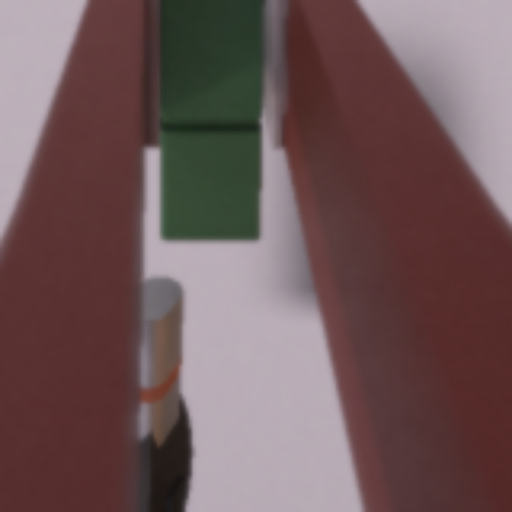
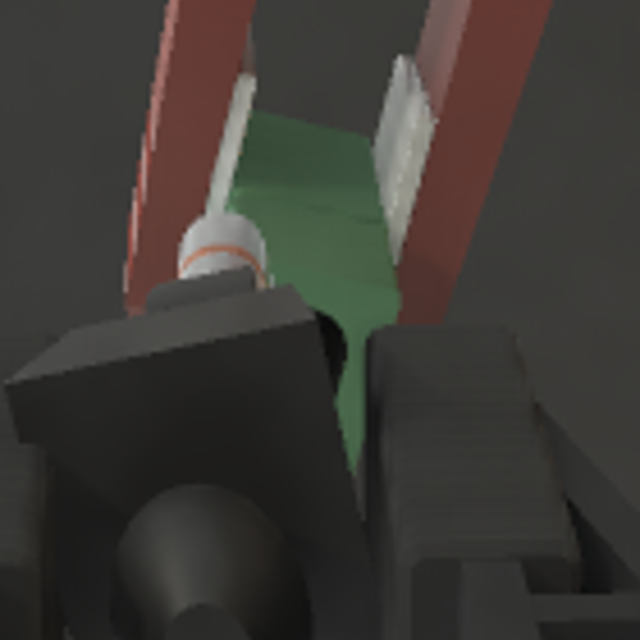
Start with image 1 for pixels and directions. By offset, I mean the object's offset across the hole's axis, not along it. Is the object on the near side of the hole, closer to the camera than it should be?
Yes
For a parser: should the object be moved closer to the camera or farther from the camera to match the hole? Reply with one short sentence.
It should be moved farther from the camera.
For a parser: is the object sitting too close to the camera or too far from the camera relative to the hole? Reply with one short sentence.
It is too close to the camera.
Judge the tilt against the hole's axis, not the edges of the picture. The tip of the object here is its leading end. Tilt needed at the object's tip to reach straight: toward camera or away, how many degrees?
Toward, 3°
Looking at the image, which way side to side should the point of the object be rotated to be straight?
Left
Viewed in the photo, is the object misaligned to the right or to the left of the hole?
Left
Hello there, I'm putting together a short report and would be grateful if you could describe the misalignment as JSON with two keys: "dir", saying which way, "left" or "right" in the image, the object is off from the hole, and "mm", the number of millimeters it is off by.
{"dir": "left", "mm": 5.7}
